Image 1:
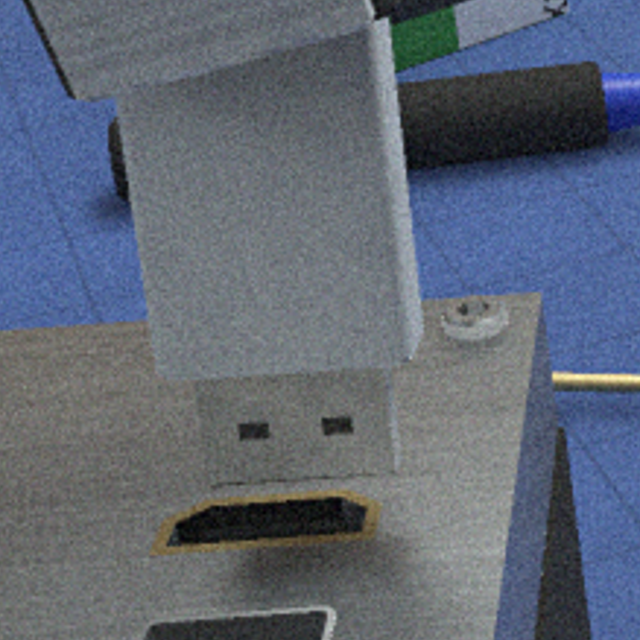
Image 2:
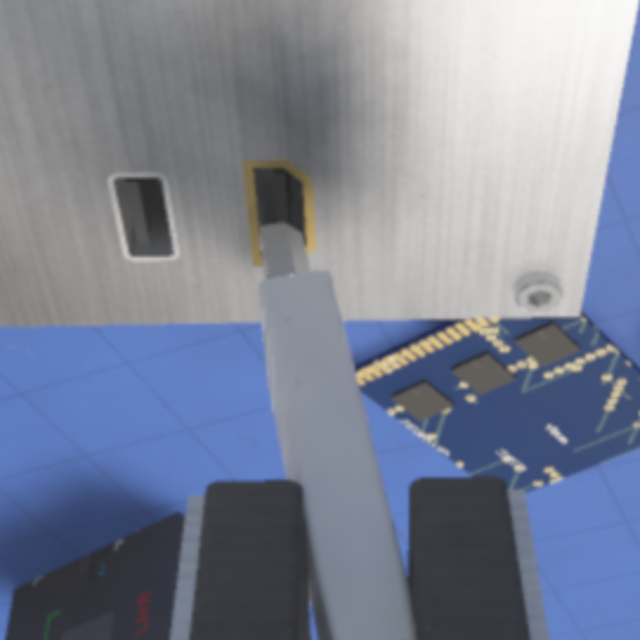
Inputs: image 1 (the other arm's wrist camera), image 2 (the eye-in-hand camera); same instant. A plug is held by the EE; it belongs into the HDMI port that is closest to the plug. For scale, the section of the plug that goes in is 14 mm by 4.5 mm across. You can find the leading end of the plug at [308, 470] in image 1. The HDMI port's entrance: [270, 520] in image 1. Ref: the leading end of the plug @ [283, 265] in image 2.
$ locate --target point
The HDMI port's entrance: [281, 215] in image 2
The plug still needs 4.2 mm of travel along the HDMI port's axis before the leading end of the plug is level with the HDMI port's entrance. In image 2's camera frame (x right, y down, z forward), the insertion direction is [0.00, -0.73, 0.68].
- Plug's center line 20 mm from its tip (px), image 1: [275, 217]
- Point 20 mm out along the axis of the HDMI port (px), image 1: [223, 291]
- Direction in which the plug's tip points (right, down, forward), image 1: [0.05, 0.96, 0.29]
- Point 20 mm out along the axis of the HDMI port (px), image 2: [276, 360]
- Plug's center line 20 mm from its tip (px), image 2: [316, 413]
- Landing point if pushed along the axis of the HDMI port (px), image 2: [284, 237]
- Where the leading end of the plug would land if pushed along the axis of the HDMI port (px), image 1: [317, 516]

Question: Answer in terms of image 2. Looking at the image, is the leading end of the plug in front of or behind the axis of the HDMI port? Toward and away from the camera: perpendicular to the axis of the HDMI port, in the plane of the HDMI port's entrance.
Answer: Behind

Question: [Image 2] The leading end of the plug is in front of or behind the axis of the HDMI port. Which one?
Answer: Behind

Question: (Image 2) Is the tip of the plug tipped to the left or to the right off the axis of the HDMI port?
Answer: Left

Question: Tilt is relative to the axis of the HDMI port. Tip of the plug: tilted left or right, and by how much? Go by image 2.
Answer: Left by 11°

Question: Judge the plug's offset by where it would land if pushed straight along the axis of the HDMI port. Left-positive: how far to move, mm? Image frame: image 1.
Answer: 3.5 mm

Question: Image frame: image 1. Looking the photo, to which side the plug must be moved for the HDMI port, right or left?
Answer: Left
